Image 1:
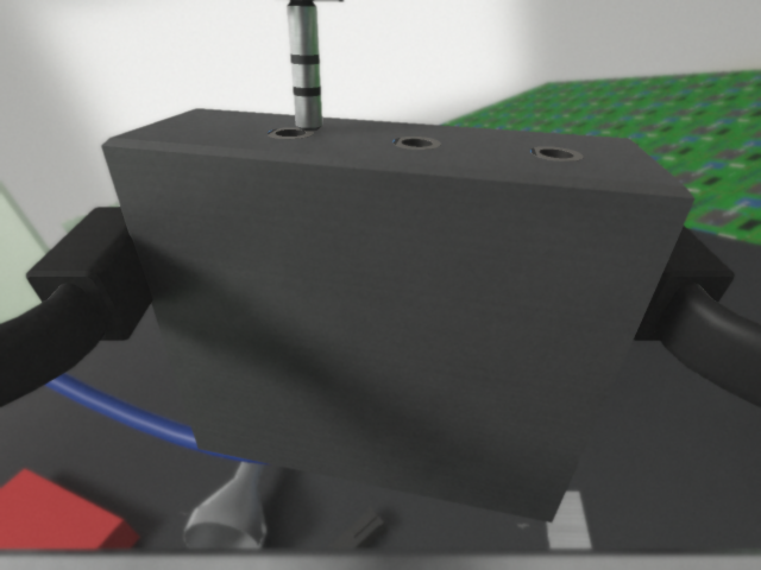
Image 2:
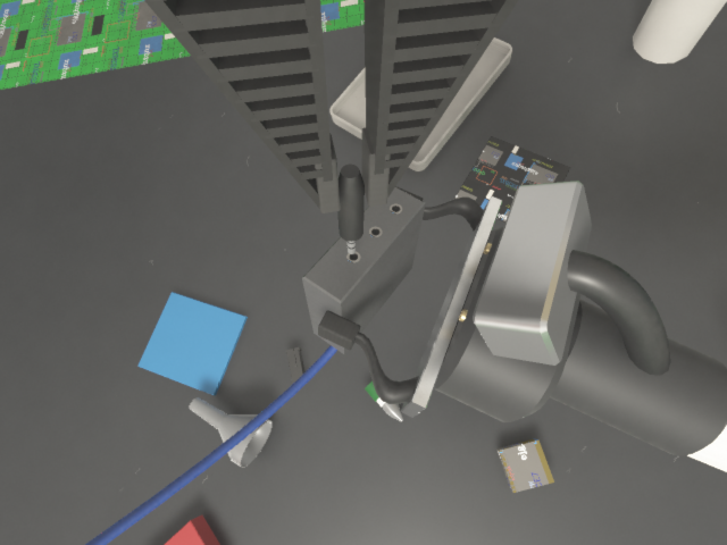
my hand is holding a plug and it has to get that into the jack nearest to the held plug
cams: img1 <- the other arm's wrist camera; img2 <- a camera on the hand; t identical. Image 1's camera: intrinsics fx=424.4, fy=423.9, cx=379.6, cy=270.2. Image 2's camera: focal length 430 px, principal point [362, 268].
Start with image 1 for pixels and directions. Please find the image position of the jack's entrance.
[290, 133]
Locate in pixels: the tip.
[309, 128]
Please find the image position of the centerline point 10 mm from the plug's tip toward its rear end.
[304, 41]
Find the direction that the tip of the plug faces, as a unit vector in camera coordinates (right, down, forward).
[-0.02, 0.85, 0.53]
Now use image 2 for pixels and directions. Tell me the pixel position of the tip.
[351, 251]
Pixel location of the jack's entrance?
[353, 257]
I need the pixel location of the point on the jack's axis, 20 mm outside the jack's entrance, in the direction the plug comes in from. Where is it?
[353, 228]
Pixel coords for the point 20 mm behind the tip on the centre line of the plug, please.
[351, 222]
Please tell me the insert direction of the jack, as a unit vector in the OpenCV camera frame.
[-0.01, 0.52, 0.85]
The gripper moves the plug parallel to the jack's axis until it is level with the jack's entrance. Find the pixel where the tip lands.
[351, 251]
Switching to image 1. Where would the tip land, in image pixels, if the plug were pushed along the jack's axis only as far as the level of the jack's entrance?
[309, 130]
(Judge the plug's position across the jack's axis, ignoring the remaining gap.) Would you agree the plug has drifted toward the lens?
No
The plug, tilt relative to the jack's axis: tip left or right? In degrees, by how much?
0°
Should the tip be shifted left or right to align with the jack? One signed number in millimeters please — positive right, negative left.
-2
